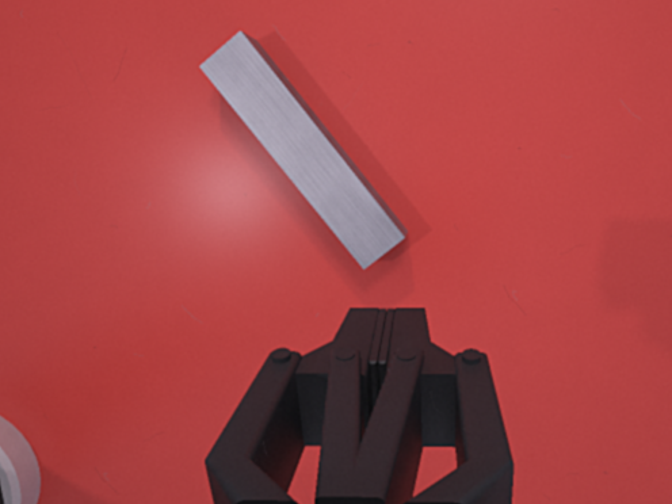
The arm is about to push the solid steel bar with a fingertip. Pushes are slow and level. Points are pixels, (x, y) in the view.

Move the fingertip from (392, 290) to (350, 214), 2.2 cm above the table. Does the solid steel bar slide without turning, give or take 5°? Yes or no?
Yes
